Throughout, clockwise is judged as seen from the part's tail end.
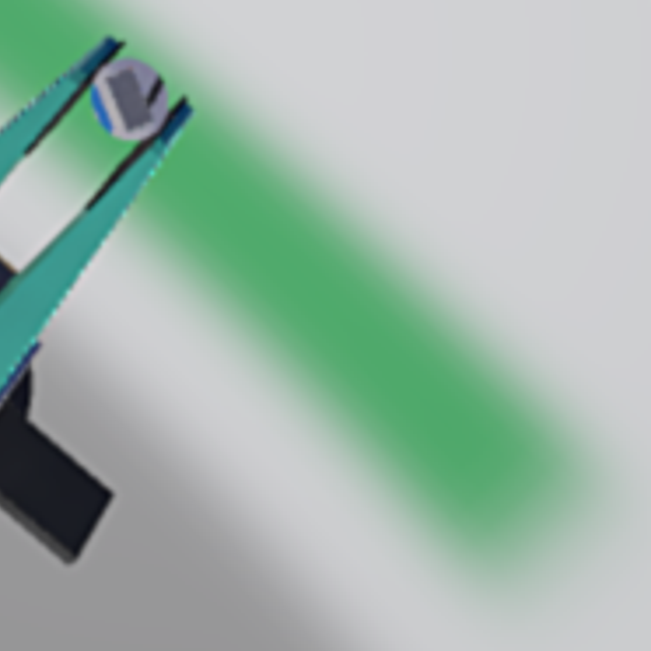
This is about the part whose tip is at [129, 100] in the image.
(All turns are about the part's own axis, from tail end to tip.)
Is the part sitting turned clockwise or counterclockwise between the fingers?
Counterclockwise
